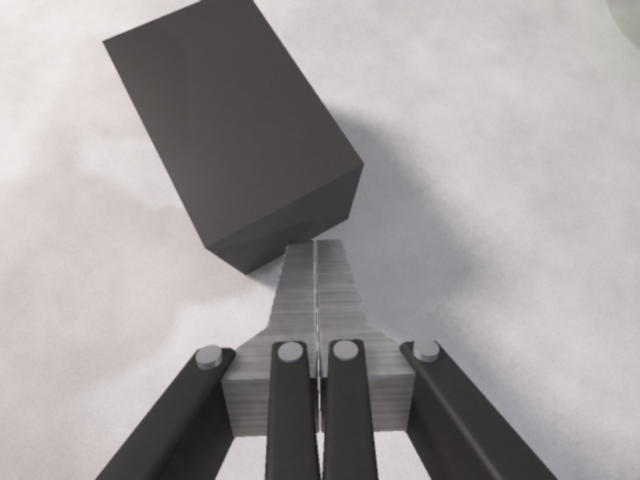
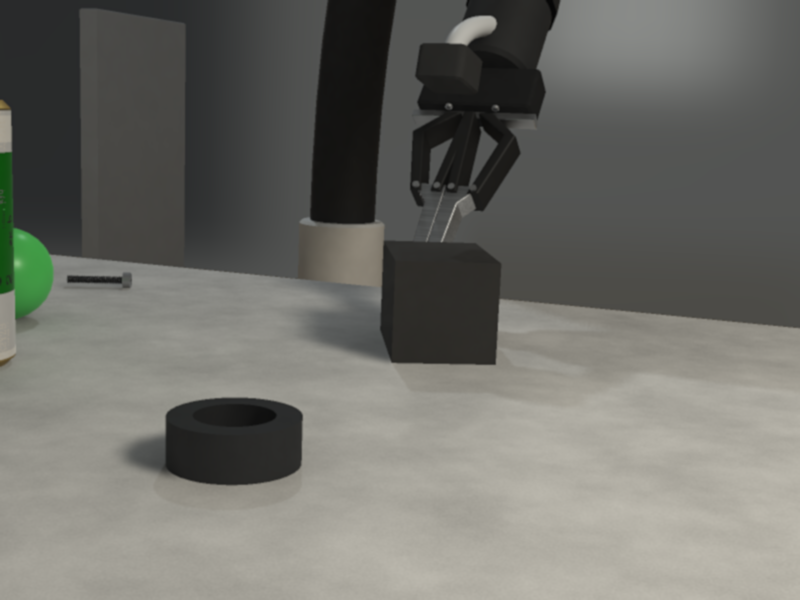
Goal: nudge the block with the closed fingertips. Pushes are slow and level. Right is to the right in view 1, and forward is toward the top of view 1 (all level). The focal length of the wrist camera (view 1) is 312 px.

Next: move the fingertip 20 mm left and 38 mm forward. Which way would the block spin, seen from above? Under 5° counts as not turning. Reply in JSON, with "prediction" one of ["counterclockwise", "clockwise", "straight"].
{"prediction": "straight"}
